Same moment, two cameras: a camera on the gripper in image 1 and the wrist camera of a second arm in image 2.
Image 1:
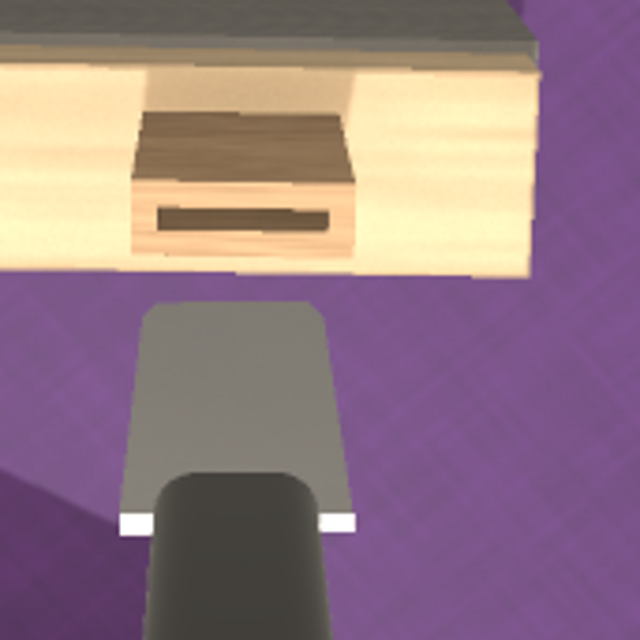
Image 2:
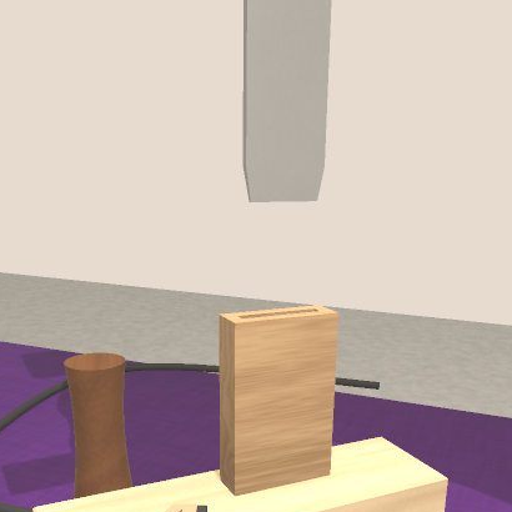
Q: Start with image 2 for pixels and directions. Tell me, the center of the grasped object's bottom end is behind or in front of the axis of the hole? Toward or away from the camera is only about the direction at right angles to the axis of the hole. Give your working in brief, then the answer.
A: Image 2: tip at (284, 201), hole at (279, 313)
Image 1: tip at (232, 305), hole at (243, 219)
Let g be the gap along the axis, d the offset away from image 2's camera, and s the offset to the right in image 2
s ≈ 0.5 mm
In image 2 it looks 26.5 mm out along the axis: 0.97 g + 0.23 d = 26.5
In image 1 it looks 10.2 mm out along the axis: 0.24 g - 0.83 d + 0.5 s = 10.2
Solving: g = 28.2 mm, d = -3.8 mm
Final answer: in front
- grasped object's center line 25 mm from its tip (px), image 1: (233, 368)
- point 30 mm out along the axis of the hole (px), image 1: (245, 280)
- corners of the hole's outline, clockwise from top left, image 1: (157, 207), (328, 209), (328, 232), (157, 229)
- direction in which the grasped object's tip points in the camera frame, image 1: [-0.01, -0.27, 0.96]
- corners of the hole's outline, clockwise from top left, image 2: (237, 316), (314, 308), (320, 311), (242, 318)
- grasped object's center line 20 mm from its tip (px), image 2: (286, 111)
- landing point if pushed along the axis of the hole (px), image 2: (281, 317)
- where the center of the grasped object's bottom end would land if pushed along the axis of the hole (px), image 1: (231, 246)
